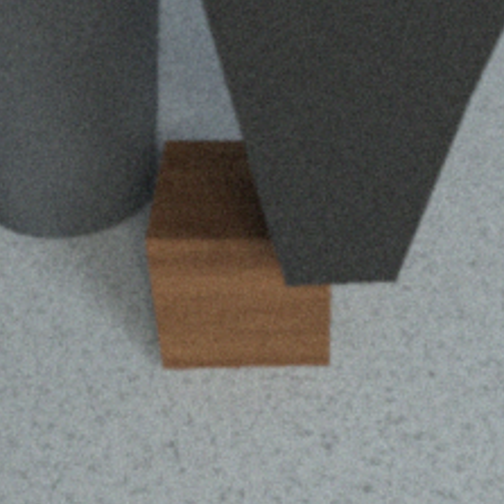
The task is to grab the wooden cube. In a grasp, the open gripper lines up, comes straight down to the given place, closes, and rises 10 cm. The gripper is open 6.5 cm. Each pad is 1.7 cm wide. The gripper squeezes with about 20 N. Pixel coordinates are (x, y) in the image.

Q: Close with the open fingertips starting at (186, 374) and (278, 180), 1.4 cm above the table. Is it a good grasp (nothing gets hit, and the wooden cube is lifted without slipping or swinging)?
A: Yes.
